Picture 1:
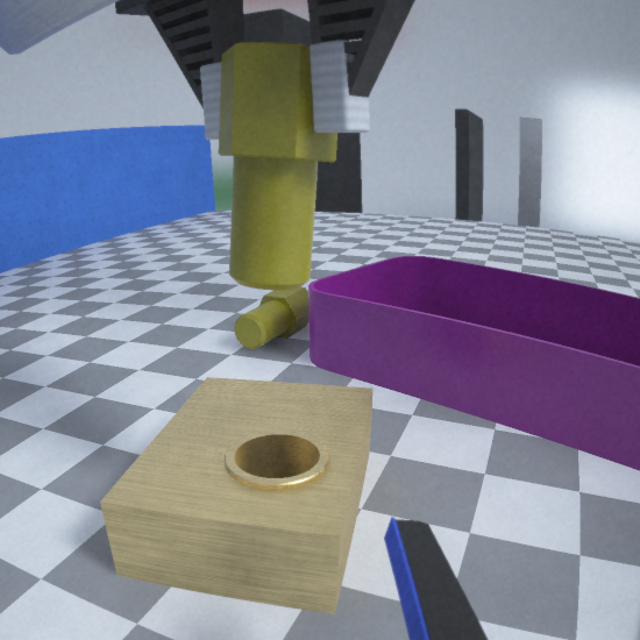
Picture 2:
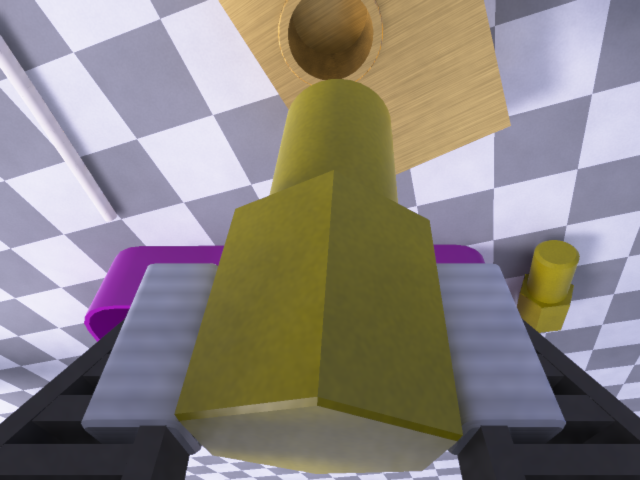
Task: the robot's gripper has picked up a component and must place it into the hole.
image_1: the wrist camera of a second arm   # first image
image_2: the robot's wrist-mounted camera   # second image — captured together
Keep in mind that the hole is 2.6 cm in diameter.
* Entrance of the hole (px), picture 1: (276, 455)
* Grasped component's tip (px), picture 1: (269, 282)
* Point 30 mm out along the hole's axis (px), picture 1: (273, 362)
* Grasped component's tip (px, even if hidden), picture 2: (338, 124)
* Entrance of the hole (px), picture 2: (330, 37)
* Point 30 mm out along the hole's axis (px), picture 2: (332, 77)
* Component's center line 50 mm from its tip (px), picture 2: (323, 349)
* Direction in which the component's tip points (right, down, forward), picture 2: [0.06, -0.77, 0.63]
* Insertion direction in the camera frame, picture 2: [0.00, -0.72, 0.70]
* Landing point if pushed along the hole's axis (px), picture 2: (333, 39)
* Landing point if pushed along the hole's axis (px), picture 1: (275, 453)
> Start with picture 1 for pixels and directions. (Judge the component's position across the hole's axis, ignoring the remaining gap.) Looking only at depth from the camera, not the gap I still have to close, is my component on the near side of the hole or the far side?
It's on the far side.
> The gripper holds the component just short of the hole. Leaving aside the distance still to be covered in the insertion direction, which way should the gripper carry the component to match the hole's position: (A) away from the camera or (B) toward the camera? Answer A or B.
B
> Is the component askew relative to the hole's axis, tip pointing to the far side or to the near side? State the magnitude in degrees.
Near side, 1.0°
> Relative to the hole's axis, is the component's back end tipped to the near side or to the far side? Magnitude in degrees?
Far side, 1.0°
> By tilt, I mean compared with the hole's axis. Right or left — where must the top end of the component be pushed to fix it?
It must be pushed to the left.
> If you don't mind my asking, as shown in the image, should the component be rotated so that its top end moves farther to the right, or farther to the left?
Its top end should move 5.9° farther to the left.
